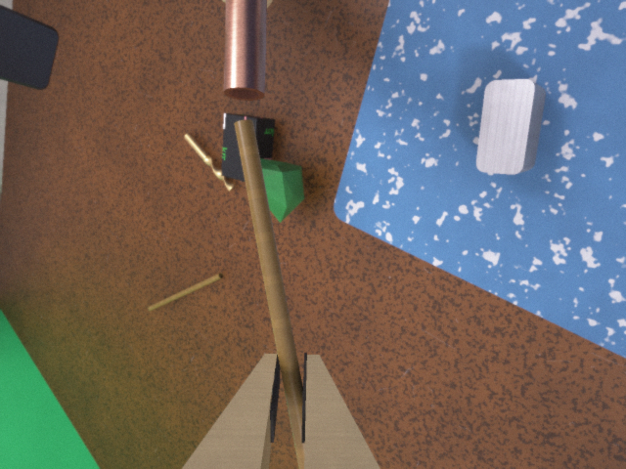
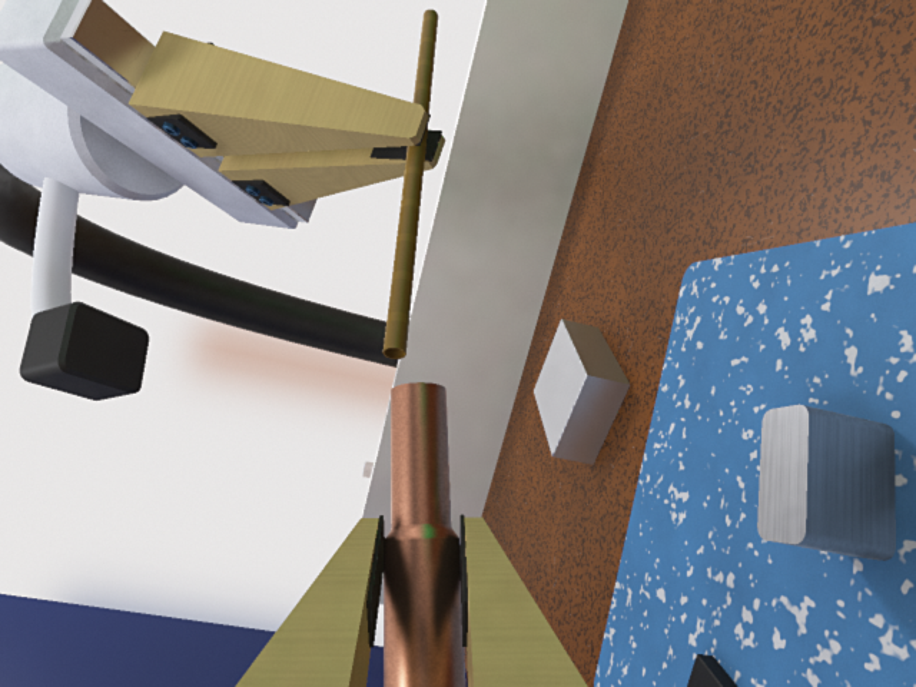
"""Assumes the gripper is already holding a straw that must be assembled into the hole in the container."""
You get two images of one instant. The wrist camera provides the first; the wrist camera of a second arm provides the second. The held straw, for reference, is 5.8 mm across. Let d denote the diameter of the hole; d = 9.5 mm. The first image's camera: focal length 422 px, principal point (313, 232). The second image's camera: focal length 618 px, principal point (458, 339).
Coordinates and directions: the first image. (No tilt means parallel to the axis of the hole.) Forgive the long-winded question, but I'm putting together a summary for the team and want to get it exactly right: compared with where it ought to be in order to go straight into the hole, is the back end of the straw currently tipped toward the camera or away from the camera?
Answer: Toward

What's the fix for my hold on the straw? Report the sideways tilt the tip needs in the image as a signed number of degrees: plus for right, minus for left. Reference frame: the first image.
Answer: 12°

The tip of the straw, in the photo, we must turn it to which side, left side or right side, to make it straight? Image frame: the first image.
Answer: right

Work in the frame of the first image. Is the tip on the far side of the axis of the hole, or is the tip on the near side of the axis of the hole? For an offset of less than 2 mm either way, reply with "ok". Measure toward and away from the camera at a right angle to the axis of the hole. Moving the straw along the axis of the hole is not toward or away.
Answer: Near side

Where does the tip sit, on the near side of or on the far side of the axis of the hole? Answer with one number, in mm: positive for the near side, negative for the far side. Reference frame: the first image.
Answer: 7.1
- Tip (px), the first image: (243, 122)
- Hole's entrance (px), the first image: (244, 94)
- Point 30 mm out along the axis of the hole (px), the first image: (242, 186)
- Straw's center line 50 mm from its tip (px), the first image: (273, 282)
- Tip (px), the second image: (394, 353)
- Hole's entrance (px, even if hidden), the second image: (418, 390)
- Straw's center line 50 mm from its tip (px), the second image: (410, 206)
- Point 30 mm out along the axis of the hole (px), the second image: (415, 277)
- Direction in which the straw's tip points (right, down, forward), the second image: [-0.04, 0.85, -0.53]
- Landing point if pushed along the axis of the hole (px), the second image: (394, 396)
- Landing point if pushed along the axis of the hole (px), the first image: (244, 86)
